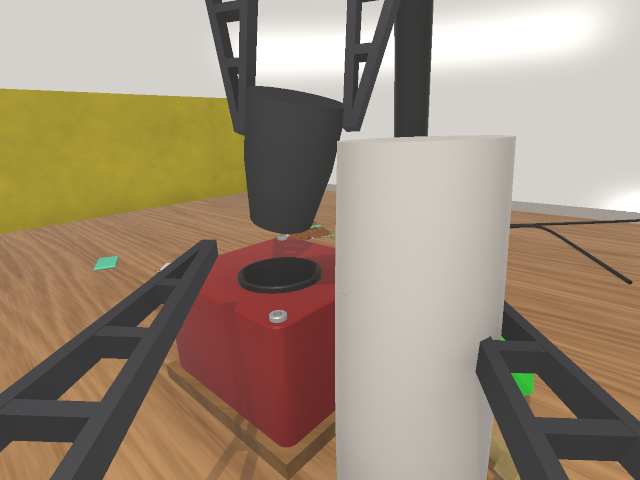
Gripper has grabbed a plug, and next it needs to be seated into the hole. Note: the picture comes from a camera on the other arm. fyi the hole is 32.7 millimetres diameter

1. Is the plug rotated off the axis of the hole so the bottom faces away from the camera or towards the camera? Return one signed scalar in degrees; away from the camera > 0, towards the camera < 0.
+13

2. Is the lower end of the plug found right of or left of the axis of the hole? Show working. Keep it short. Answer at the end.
Bottom at (281, 219), hole at (280, 270)
Gap along the axis ≈ 22.8 mm
Pushed straight in, it lands at (285, 272)
Its miss has a component of 5.5 px right
Scale that way ≈ 2.4 px/mm
Offset = 5.5 / 2.4 = 2.3 mm
So: Right

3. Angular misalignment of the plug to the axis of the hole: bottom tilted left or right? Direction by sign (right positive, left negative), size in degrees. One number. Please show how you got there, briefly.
Bottom at (281, 219)
30 mm back along its center line: (291, 143)
If it were straight, that would be at (275, 140)
The difference has a component of 15.0 px right
At about 2.75 px/mm, that's 15.0 / 2.75 = 5.5 mm
Its rear end leans asin(5.5 / 30) = 11° that way, so its bottom points left
So: -11
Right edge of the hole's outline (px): (318, 267)
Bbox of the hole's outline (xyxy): [240, 257, 318, 286]
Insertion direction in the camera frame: [0.04, 0.95, 0.31]
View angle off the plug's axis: 65°
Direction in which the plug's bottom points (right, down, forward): [-0.18, 0.86, 0.47]
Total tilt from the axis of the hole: 16°
